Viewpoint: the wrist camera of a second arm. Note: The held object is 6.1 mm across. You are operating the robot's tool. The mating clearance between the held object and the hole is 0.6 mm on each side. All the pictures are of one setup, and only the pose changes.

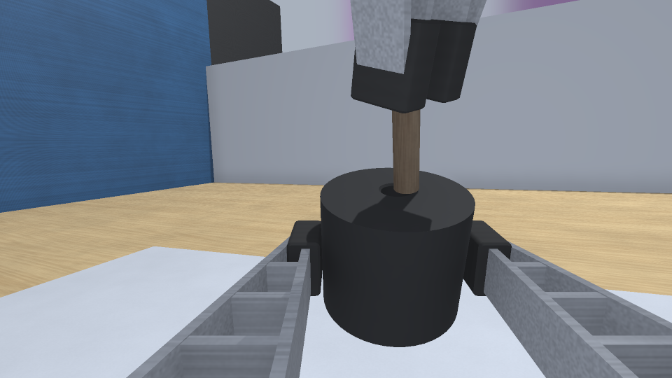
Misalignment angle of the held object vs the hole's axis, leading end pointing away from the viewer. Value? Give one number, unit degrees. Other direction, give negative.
5

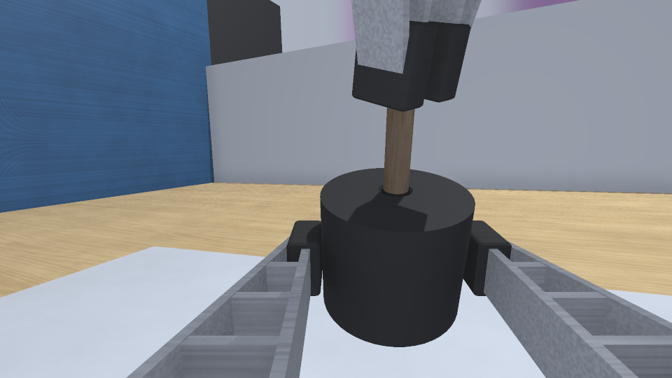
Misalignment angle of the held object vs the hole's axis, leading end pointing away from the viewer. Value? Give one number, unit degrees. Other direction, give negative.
0
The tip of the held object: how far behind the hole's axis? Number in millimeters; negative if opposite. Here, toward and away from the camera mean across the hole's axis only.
0.0

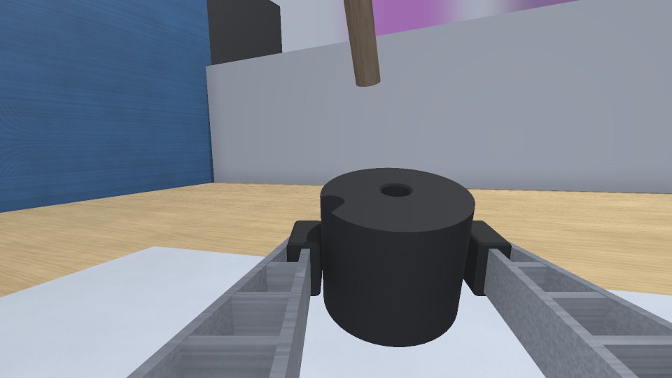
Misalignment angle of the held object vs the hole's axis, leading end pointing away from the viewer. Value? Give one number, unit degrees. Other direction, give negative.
12
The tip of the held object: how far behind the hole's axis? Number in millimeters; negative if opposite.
10.4

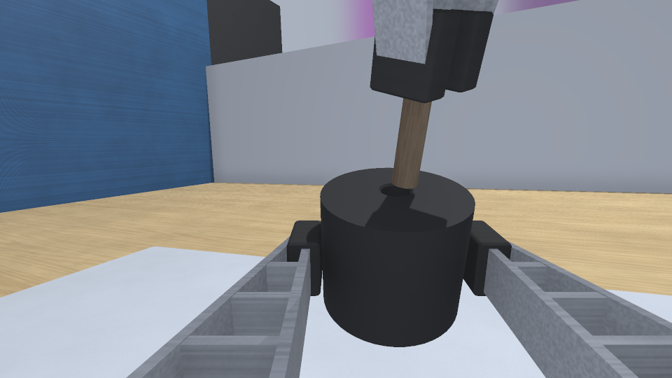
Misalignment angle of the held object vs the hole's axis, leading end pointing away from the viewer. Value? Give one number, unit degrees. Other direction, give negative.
-1
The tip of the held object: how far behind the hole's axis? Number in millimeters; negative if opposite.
-1.2

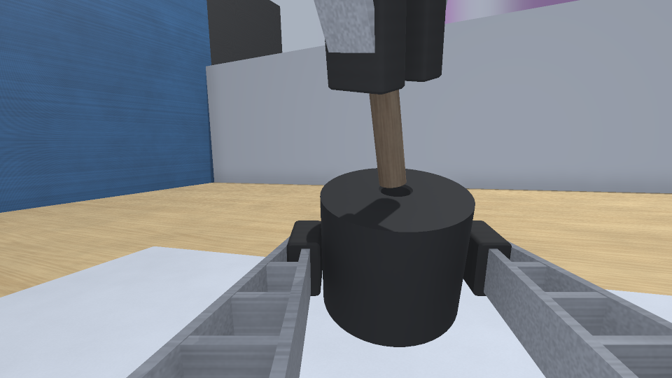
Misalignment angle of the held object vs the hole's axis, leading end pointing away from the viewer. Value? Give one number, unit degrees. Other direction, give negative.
-1
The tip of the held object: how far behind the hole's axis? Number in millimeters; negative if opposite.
-5.3
